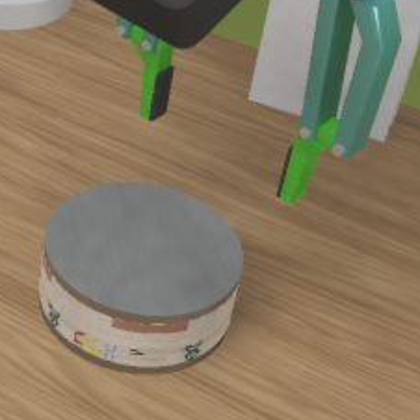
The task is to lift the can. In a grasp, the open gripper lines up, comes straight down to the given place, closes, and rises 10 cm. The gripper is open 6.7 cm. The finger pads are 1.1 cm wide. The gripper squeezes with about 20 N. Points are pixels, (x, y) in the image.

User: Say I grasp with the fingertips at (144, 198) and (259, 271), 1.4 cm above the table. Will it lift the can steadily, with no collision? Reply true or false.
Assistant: false
